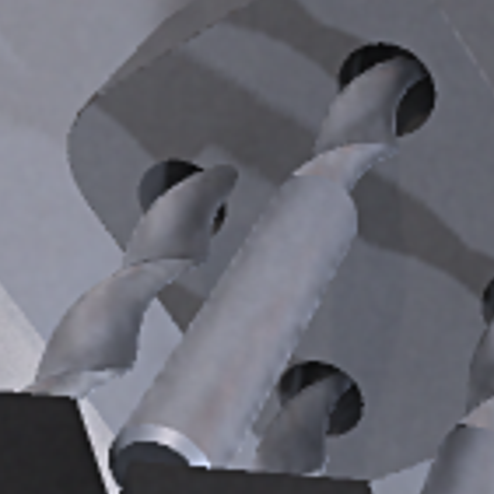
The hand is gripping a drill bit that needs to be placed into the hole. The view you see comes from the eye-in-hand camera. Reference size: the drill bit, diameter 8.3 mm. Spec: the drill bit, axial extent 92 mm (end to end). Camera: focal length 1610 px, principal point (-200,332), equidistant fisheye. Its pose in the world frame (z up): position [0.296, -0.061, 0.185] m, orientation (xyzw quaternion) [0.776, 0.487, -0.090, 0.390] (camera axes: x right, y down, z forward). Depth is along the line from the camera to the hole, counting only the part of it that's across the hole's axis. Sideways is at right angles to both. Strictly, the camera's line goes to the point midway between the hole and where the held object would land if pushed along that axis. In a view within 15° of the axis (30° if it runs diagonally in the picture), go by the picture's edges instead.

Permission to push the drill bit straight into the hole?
Not yet. Shift the drill bit 2 mm left and 7 mm away from the camera. Then guide it straight in.
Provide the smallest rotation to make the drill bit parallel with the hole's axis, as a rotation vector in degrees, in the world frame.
[0, 0, 0]
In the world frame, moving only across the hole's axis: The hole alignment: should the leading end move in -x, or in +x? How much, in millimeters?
2 mm +x
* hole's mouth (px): (181,201)
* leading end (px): (211,189)
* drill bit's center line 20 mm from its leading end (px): (146,277)
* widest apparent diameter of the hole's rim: 93 px
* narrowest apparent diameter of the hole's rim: 76 px
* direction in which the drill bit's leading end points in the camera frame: [0.53, -0.51, 0.68]
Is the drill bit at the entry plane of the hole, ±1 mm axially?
no
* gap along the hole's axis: 5 mm
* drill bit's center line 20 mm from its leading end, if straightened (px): (147,278)
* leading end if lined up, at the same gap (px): (166,223)
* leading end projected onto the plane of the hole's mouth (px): (226,168)
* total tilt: 0°
